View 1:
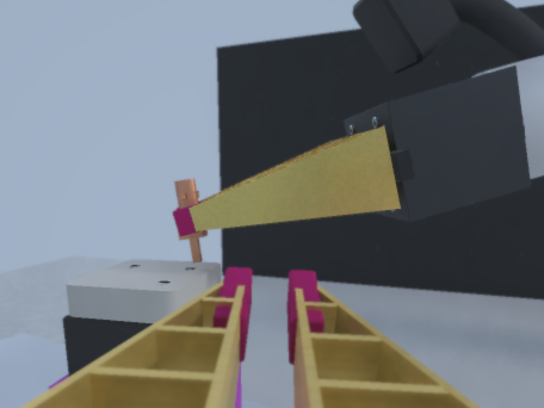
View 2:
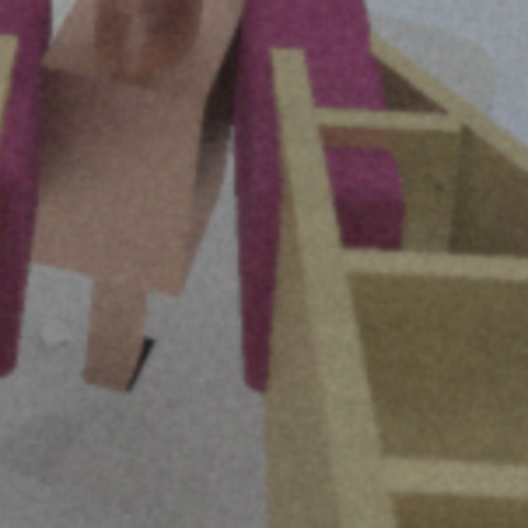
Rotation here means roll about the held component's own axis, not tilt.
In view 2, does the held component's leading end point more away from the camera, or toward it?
Away
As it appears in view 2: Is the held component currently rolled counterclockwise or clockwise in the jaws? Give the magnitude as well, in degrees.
Clockwise, 13°
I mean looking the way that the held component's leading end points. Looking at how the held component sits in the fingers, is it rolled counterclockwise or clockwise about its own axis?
Clockwise
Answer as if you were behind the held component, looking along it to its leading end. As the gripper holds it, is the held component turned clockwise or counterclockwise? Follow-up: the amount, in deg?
Clockwise, 13°
